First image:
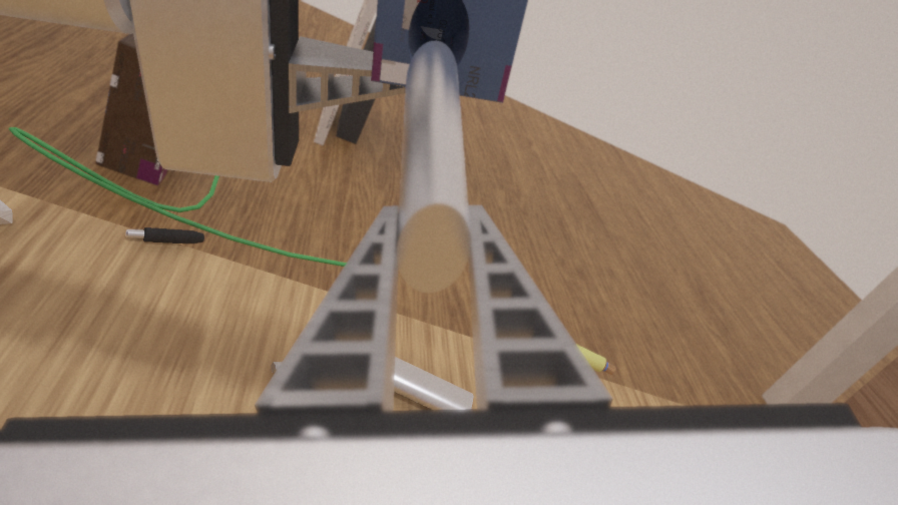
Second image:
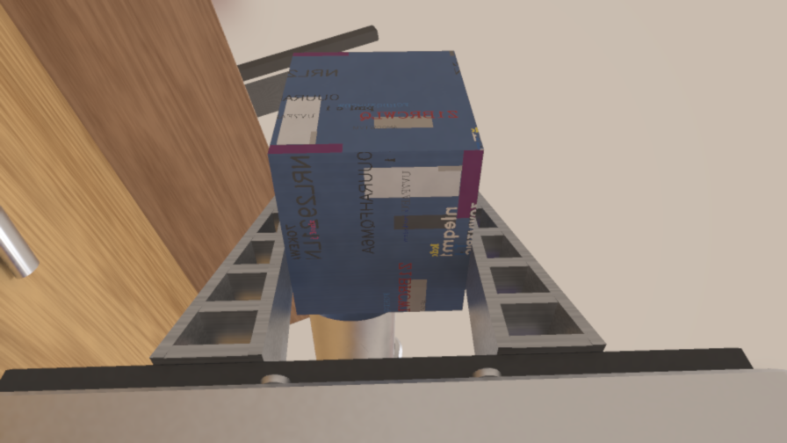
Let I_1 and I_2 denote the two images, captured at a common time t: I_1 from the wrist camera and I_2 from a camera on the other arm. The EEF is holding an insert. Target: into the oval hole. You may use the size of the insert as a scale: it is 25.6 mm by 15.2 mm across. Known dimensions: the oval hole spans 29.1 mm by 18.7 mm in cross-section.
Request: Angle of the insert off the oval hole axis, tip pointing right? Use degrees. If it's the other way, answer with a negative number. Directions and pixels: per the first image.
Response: -3
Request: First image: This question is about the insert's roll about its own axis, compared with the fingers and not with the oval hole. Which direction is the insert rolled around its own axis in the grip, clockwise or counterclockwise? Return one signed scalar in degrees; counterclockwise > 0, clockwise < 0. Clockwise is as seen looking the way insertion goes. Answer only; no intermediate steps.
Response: -7
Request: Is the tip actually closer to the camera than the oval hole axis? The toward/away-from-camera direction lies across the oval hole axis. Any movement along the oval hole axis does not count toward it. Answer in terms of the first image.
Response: No
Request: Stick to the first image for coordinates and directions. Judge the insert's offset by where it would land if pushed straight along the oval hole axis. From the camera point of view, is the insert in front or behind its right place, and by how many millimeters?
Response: Behind, 7.3 mm
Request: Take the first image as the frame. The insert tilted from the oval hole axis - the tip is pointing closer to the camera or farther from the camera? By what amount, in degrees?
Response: 1 deg closer
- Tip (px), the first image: (431, 82)
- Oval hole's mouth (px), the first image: (438, 36)
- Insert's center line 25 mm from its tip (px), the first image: (432, 126)
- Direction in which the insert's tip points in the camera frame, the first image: [-0.03, -0.68, 0.73]
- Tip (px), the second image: (351, 299)
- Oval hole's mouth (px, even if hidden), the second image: (376, 256)
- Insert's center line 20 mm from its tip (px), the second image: (354, 338)
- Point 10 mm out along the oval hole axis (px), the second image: (376, 282)
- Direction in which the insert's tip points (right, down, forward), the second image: [0.02, -0.72, -0.70]
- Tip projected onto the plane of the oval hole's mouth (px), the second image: (348, 257)
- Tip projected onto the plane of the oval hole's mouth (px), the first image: (434, 58)
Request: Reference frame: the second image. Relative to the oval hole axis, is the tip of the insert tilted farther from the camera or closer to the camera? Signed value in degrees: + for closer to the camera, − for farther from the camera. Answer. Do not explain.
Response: 4
